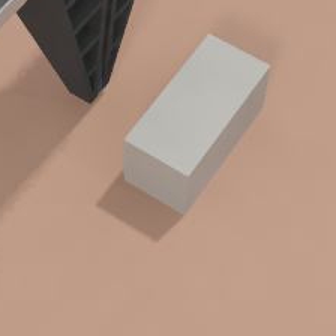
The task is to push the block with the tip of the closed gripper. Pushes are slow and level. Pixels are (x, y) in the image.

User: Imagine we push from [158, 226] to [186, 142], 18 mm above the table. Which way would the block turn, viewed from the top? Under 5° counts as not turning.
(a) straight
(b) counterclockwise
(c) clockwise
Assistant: a
